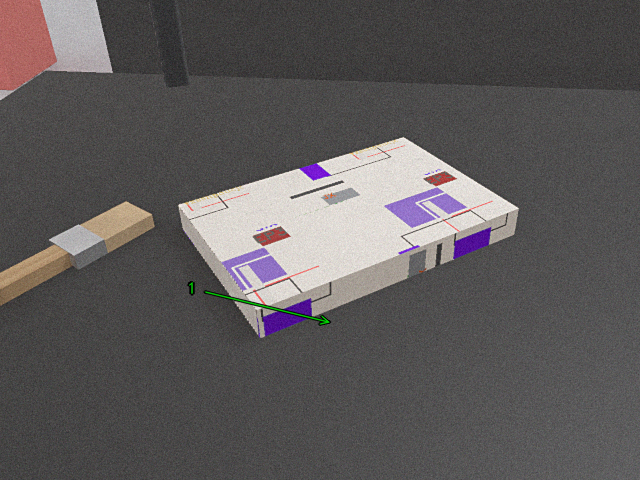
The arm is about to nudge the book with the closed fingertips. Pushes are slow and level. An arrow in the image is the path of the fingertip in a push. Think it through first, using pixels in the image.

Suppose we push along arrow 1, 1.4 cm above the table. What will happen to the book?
Center of mass: (344, 219)
Path: (205, 292) to (328, 322)
Looking along the push, its line passes 11.5 cm right of the center of mass.
Pushing on the right turns it counterclockwise.
Answer: It slides, and turns counterclockwise by about 20° (seen from above).
